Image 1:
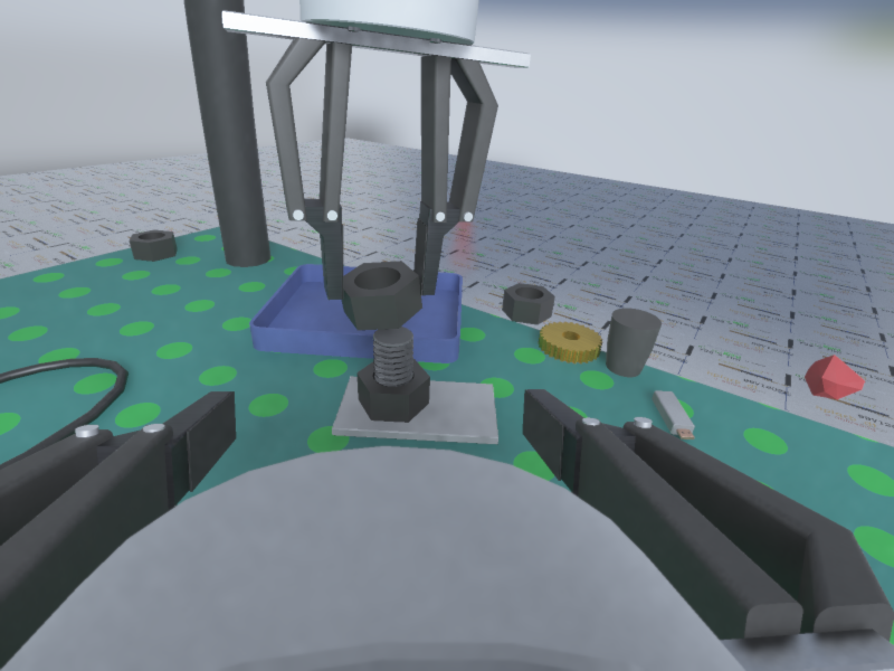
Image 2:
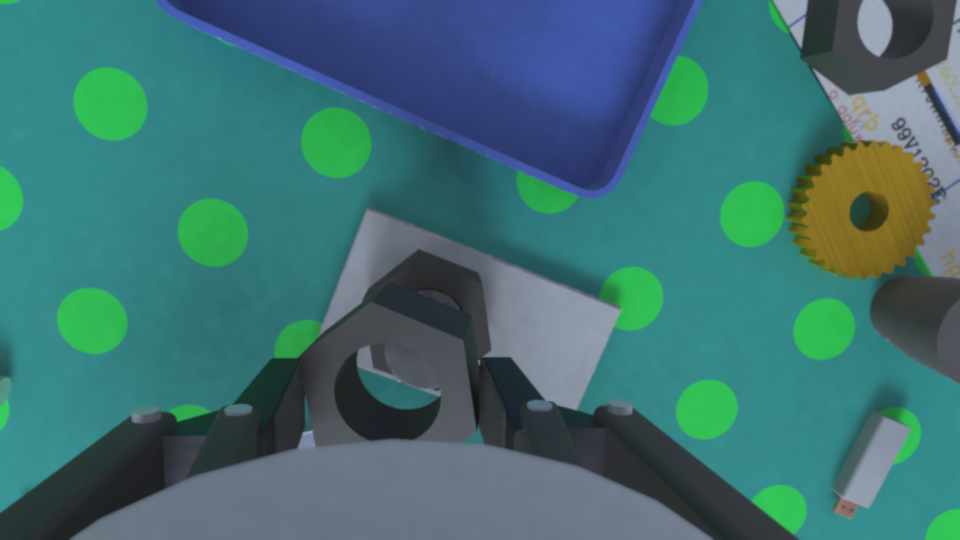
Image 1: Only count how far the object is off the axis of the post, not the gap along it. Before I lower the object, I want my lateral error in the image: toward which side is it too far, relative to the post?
The left.
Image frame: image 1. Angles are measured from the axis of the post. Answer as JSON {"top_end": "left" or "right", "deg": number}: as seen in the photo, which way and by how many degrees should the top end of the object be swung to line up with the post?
{"top_end": "right", "deg": 8}
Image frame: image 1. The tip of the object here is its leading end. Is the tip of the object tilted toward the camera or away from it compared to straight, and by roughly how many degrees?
Away from the camera, 5°
